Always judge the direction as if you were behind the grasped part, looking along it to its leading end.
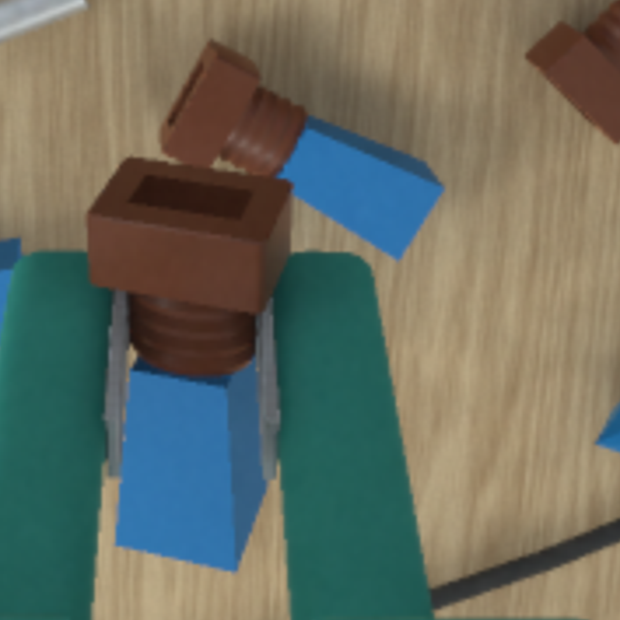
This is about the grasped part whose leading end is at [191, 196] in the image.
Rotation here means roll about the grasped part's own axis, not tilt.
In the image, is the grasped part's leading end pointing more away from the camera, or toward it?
toward

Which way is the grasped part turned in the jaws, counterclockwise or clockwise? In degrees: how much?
17° counterclockwise

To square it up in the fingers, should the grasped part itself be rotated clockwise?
yes
